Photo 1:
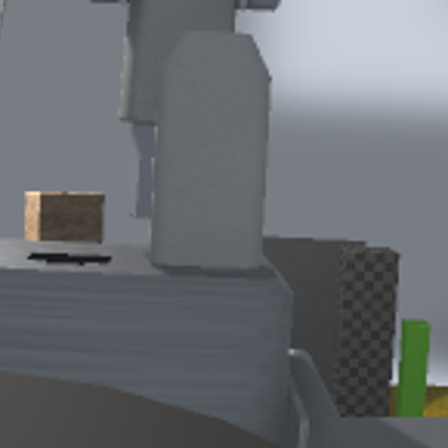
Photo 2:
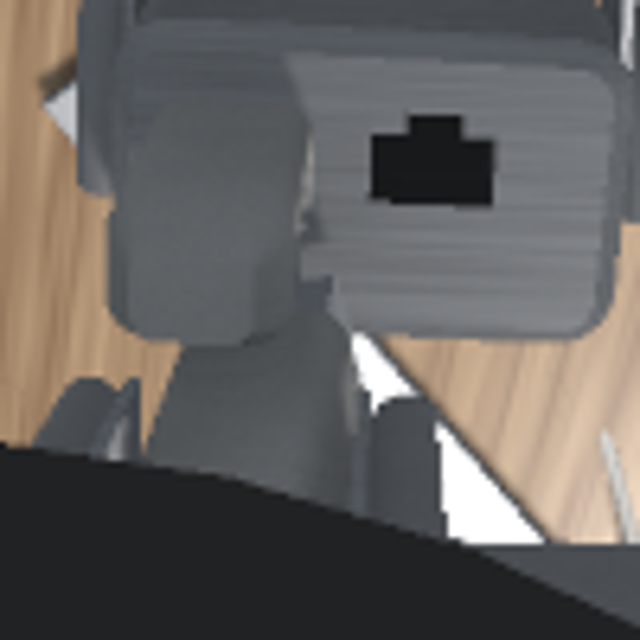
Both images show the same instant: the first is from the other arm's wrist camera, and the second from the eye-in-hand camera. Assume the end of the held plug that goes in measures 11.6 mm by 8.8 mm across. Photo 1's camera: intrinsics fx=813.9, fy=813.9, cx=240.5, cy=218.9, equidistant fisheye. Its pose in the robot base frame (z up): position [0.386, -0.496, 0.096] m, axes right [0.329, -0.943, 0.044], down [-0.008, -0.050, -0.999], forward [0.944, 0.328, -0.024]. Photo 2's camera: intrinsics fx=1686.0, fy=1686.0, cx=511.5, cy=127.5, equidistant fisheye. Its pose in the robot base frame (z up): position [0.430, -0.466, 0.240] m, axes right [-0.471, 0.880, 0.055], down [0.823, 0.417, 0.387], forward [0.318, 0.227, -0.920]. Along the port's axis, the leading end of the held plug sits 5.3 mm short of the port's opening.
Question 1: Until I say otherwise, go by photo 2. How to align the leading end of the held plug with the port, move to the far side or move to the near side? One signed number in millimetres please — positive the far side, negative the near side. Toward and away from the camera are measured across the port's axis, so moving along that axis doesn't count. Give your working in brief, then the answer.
Photo 2: tip at (288, 315), port at (432, 170)
Photo 1: tip at (164, 216), port at (69, 257)
Let g be the gap along the axis, d the offset away from photo 2's camera, and s the offset to the right in photo 2
s ≈ -13.4 mm
In photo 2 it looks 13.8 mm out along the axis: 0.34 g + 0.93 d + 0.11 s = 13.8
In photo 1 it looks 7.2 mm out along the axis: 0.99 g + 0.15 d + 0.02 s = 7.2
Solving: g = 5.4 mm, d = 14.5 mm
Answer: -14.5

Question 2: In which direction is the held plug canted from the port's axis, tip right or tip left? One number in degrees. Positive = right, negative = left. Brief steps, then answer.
Tip at (288, 315)
30 mm back along its center line: (254, 458)
If it were straight, that would be at (265, 465)
The difference has a component of 11.8 px left
At about 11.94 px/mm, that's 11.8 / 11.94 = 1.0 mm
Its rear end leans asin(1.0 / 30) = 2° that way, so its tip points right
Answer: 2

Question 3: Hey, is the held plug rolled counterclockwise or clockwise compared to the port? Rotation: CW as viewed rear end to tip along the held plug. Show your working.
Across its tip, its midline runs from (233, 328) to (344, 302)
Matched to the port, that would run from (230, 311) to (346, 319)
So it's rolled about 18° counterclockwise
Answer: Counterclockwise
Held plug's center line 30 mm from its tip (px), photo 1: (179, 34)
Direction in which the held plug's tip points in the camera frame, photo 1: [-0.09, 0.99, 0.12]
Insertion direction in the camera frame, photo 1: [-0.05, 0.99, 0.10]
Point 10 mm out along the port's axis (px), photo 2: (434, 206)
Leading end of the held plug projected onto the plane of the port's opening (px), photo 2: (291, 293)
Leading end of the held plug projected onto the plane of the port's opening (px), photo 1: (163, 248)
